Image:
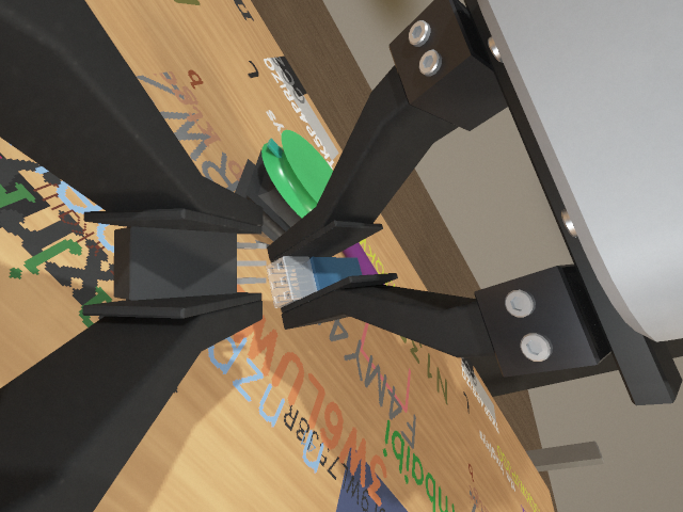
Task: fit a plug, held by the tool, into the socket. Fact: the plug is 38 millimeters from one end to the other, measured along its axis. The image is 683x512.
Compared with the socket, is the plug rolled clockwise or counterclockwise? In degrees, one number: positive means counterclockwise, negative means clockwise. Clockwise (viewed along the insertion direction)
-19
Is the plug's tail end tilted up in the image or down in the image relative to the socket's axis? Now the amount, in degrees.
0 degrees
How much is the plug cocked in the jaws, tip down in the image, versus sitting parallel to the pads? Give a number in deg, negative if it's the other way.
0
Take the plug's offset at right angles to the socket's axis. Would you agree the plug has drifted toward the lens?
Yes
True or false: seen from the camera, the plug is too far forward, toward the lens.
True
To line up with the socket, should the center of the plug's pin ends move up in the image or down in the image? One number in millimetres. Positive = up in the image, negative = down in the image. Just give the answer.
-6.2
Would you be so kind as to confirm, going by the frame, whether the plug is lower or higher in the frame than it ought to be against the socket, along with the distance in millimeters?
Higher, 6.2 mm
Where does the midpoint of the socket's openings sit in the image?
(278, 282)
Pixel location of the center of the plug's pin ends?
(259, 263)
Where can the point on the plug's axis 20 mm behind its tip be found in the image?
(196, 263)
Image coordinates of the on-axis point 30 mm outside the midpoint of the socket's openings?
(193, 286)
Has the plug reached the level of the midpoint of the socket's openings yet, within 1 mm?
No
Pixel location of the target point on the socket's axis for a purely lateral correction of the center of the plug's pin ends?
(248, 283)
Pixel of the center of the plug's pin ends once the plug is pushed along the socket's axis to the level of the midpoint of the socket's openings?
(289, 263)
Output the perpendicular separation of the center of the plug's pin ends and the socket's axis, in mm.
8.5
